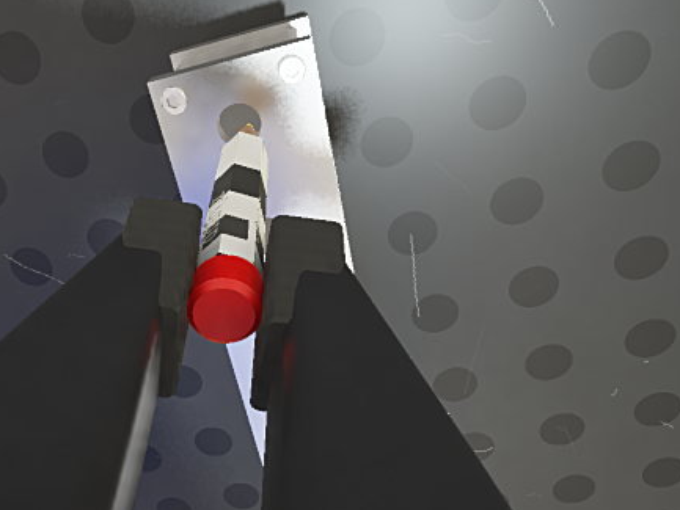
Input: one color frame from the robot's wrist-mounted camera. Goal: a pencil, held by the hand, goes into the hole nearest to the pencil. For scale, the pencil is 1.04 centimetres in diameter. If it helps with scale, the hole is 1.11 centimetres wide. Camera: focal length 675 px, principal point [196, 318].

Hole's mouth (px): [239, 125]
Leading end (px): [249, 125]
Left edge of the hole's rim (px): [217, 121]
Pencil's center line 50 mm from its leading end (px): [238, 204]
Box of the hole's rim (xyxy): [217, 103, 261, 147]
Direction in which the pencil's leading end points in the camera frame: [0.10, -0.53, 0.84]
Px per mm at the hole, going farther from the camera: 4.0
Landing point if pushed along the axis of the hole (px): [249, 123]
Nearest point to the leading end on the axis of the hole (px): [238, 128]
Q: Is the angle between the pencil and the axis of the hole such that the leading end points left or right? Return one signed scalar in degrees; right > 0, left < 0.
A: -1
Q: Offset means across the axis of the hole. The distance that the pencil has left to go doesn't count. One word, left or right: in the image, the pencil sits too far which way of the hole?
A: right
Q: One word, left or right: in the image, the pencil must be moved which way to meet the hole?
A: left
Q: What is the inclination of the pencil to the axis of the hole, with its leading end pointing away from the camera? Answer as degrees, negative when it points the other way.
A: 0
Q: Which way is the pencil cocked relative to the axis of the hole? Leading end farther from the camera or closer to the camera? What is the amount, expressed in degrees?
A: 0 degrees
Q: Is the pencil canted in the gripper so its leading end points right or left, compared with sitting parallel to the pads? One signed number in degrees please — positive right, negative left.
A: 0
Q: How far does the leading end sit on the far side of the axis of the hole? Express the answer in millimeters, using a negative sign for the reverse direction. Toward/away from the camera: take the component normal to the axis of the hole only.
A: -1.2
